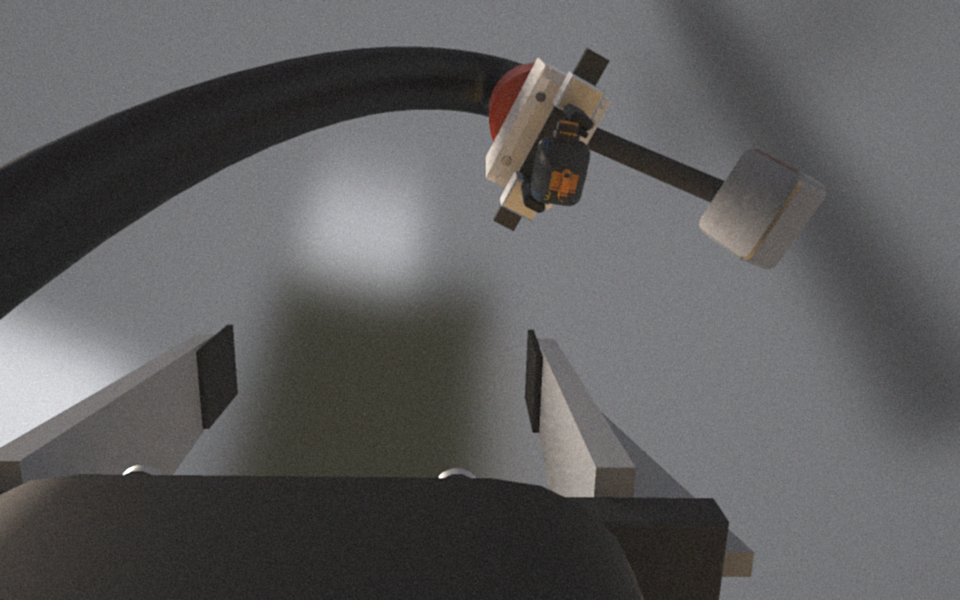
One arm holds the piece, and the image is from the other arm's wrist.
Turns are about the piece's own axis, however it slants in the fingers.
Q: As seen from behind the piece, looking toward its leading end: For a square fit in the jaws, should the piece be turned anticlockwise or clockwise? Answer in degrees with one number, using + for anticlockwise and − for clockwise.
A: +18.7

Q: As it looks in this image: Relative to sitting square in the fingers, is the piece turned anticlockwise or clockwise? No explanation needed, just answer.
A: Anticlockwise

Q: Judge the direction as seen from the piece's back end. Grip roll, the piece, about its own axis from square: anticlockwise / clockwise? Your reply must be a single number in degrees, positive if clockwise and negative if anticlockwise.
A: +18.7
